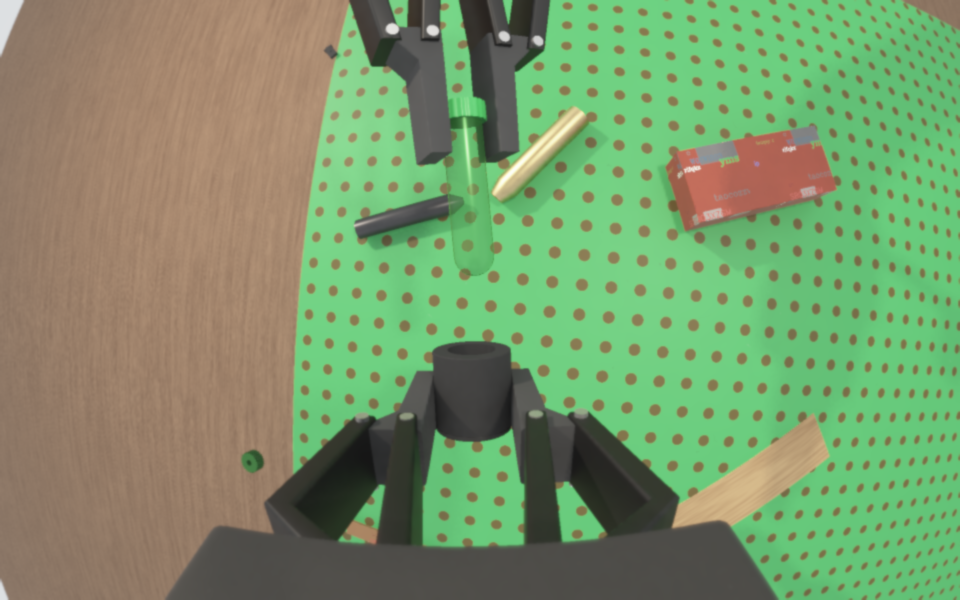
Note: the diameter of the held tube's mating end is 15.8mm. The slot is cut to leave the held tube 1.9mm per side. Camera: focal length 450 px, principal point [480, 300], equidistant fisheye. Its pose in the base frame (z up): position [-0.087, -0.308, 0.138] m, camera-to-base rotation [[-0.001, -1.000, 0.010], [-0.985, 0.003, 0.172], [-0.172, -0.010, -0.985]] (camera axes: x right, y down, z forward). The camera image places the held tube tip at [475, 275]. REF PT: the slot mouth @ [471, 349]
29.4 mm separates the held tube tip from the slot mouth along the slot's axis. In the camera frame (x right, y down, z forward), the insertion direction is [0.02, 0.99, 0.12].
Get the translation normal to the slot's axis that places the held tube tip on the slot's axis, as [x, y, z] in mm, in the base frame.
[0.0, 2.5, -0.3]
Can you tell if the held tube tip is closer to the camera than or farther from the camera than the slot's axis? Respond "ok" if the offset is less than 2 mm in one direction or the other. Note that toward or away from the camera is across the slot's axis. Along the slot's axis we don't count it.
ok
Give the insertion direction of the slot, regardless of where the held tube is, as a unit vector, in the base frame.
[-0.99, 0.00, -0.14]
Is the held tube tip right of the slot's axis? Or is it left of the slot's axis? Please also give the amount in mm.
Right, 2.4 mm
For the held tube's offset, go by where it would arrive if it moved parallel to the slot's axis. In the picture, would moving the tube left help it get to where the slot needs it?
Yes
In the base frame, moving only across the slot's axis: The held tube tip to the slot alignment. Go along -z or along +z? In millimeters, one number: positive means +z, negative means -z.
-0.3
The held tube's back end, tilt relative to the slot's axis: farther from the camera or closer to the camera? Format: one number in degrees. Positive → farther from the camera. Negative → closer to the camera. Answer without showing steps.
0
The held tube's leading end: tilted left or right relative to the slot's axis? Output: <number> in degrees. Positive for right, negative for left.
4
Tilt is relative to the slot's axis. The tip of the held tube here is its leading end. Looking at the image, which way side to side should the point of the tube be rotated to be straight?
Left
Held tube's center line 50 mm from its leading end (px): [464, 149]
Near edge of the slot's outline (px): [471, 355]
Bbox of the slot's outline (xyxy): [447, 343, 495, 355]
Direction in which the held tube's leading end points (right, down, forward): [0.09, 0.99, 0.12]
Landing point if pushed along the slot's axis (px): [477, 349]
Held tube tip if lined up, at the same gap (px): [469, 275]
